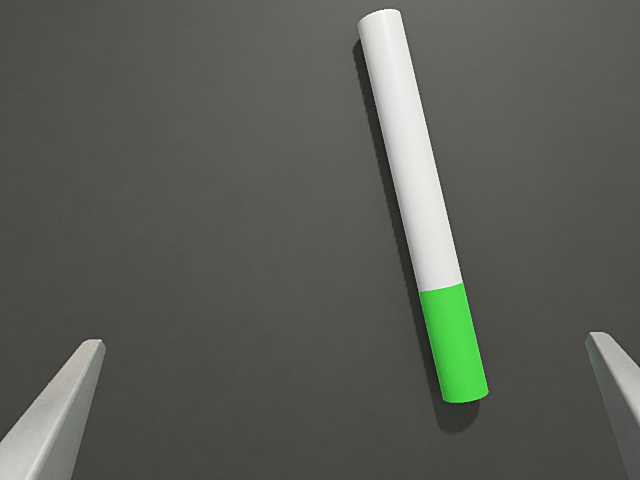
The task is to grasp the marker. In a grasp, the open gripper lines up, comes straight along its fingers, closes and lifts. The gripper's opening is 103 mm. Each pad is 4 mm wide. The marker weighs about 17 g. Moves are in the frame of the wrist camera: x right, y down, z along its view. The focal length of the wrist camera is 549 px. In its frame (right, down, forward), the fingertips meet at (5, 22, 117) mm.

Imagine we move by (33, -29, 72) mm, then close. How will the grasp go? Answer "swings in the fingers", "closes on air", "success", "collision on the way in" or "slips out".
closes on air
